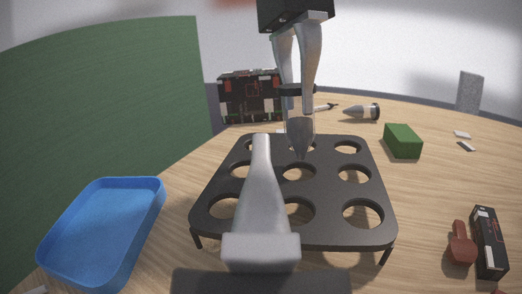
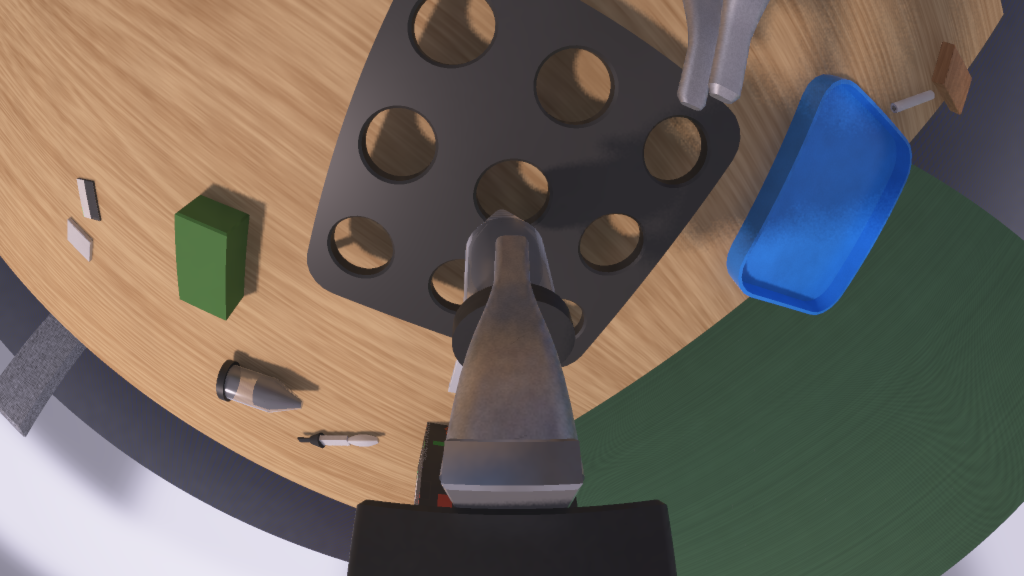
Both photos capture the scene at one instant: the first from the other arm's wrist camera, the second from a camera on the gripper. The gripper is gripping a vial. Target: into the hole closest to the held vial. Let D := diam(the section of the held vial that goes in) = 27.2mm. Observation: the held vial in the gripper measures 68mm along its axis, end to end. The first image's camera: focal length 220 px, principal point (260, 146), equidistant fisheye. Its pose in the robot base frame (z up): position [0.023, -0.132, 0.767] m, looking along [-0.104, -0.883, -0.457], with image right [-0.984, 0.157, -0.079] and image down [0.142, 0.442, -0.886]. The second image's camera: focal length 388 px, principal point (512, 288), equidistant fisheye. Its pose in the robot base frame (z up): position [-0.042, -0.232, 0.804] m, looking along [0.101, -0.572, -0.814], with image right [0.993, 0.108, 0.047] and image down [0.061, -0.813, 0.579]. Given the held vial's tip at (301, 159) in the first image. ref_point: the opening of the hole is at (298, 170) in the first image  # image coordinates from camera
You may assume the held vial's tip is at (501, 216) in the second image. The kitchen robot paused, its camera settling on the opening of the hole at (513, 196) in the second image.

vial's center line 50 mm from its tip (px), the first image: (298, 106)
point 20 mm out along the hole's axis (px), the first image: (298, 151)
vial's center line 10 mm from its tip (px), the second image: (502, 229)
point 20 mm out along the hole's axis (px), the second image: (516, 217)
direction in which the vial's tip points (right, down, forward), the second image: [-0.07, -0.64, 0.76]
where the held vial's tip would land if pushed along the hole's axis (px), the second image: (501, 209)
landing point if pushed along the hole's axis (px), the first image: (301, 166)
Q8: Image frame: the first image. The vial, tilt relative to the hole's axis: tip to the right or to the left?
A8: right
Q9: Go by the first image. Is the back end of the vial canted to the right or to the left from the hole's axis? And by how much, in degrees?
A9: left, 3°
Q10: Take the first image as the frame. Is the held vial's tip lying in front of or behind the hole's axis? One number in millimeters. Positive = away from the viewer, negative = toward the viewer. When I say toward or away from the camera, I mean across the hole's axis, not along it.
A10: 7.2
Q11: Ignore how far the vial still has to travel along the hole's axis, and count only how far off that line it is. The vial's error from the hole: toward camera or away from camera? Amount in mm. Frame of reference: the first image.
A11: Away from camera, 7.2 mm.
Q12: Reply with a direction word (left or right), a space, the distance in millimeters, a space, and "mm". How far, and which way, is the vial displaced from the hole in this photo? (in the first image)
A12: right 2.2 mm
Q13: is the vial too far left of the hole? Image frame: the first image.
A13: no
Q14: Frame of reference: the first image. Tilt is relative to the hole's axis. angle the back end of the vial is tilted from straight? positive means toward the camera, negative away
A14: -4°
